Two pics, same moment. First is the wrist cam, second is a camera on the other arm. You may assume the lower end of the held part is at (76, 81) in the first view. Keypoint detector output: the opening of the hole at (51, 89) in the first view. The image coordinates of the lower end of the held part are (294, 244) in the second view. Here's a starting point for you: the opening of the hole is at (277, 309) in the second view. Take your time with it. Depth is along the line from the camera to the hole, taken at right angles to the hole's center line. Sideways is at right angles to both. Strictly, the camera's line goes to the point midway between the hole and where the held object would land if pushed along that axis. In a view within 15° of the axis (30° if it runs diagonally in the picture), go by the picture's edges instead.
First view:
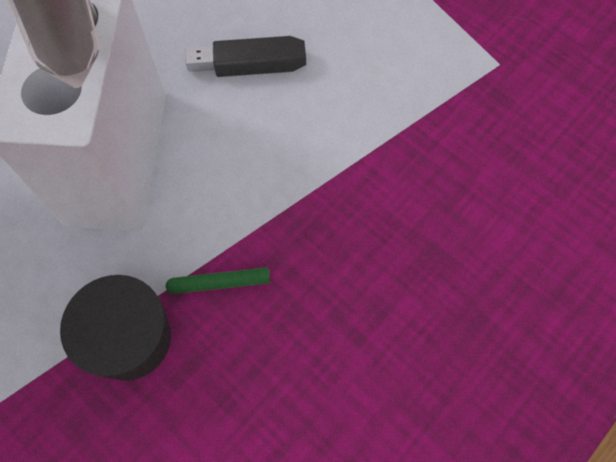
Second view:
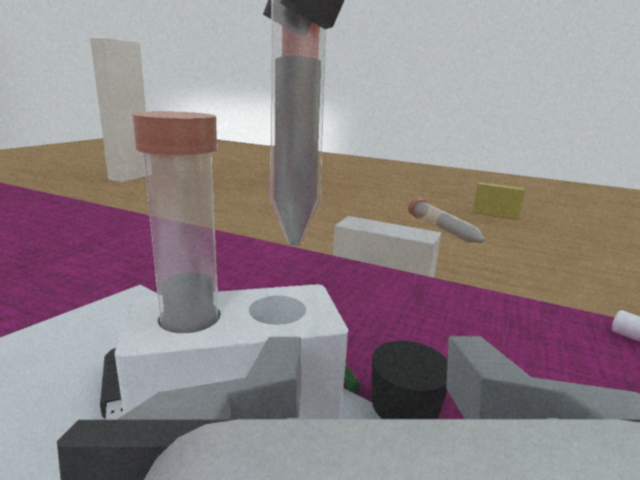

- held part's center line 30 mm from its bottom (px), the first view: (51, 9)
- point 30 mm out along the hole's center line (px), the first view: (9, 23)
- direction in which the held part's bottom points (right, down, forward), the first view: [-0.15, 0.35, 0.93]
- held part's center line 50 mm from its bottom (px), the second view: (297, 93)
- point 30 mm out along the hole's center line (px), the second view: (278, 221)
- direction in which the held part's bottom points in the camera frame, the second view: [-0.03, 0.98, 0.21]
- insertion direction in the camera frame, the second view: [-0.05, 0.93, 0.35]
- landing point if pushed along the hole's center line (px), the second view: (293, 286)
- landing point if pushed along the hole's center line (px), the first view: (94, 113)
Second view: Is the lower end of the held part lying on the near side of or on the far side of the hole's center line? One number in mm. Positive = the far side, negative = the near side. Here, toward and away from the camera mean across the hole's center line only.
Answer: 16
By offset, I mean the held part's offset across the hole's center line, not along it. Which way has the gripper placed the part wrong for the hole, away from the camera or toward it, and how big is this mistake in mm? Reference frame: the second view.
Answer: Away from the camera, 16 mm.
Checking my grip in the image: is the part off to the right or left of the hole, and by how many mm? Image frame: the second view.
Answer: Right, 5 mm
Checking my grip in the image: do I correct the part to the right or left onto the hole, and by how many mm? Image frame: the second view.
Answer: Left, 5 mm
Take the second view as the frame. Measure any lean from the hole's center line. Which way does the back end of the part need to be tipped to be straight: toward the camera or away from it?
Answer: The back end needs to be tipped toward the camera.
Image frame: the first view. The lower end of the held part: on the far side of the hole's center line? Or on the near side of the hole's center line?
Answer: near side
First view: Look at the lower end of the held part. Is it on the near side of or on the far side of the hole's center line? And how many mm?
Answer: near side, 15 mm
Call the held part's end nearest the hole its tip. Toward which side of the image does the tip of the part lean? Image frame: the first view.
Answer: Left
